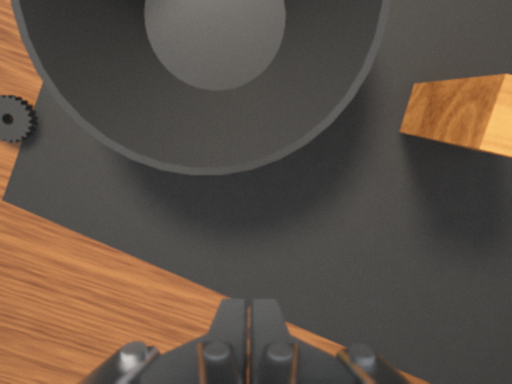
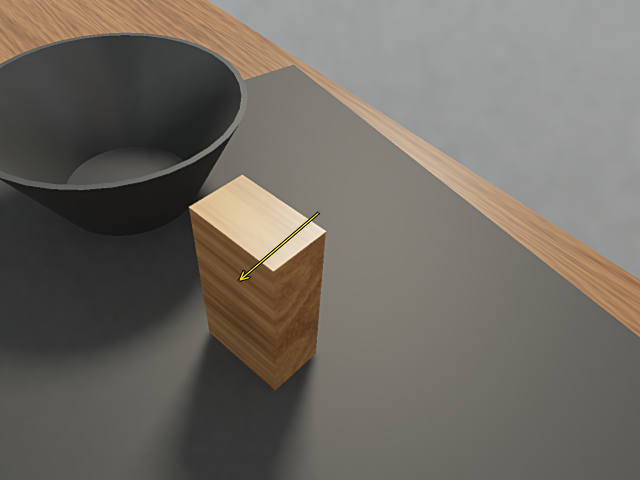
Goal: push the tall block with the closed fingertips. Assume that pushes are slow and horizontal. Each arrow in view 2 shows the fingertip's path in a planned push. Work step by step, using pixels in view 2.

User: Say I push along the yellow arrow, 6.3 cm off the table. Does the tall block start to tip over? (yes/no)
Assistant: Center of mass: (259, 288)
Path: (318, 213) to (240, 279)
The push is 6.3 cm up, and the edge of the base is 1.5 cm past the center of mass.
Tipping takes table friction over about 0.2, and most tables have more.
Answer: yes
